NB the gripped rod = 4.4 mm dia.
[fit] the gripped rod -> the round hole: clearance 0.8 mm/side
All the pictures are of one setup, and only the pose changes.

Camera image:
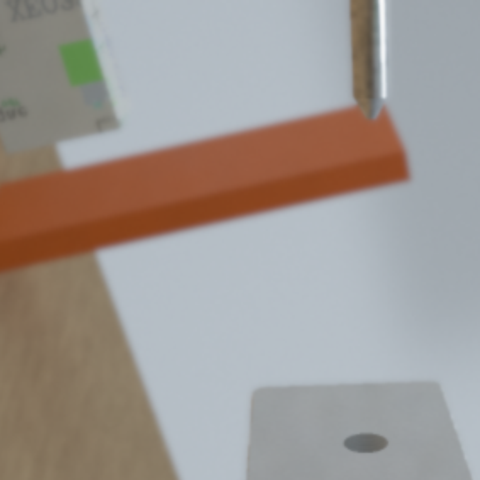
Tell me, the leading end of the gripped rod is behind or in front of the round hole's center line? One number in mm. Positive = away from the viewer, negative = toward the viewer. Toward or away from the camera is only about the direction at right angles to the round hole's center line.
1.5
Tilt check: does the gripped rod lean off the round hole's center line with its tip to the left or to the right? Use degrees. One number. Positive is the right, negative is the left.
1
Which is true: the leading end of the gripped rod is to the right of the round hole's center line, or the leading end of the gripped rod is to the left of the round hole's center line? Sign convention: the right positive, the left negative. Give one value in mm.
1.0
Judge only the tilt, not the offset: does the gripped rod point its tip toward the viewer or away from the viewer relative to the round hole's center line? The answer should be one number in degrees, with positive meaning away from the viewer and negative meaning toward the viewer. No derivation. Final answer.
-2
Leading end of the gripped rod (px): [371, 118]
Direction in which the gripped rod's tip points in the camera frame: [0.02, 0.93, 0.37]

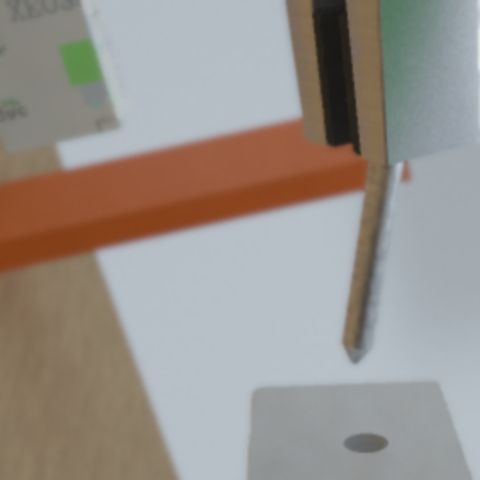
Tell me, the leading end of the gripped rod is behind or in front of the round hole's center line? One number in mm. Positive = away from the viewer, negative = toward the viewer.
3.2
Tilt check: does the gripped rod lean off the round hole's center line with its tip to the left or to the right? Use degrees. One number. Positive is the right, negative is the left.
-9
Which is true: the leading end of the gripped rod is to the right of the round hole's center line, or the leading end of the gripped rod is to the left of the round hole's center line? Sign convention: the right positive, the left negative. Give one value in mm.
-1.4
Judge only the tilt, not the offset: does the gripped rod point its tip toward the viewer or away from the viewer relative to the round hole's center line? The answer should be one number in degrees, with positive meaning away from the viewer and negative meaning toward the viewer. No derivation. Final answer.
-5
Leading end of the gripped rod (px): [354, 363]
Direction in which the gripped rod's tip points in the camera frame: [-0.16, 0.94, 0.31]

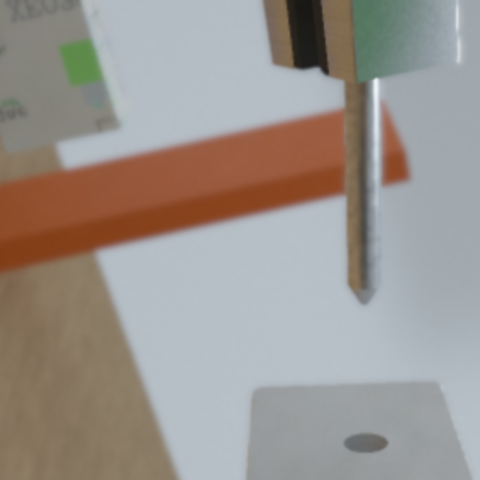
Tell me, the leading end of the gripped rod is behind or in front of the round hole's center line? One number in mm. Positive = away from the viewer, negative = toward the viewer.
0.0
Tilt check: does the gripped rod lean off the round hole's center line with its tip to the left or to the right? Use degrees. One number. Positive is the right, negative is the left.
0
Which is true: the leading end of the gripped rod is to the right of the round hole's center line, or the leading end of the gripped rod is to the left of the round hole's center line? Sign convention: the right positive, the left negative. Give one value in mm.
0.0
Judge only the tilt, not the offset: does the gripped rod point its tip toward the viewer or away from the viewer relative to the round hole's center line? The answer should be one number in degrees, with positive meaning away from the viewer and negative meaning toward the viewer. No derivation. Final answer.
0
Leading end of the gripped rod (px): [364, 304]
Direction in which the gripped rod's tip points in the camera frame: [0.00, 0.92, 0.40]
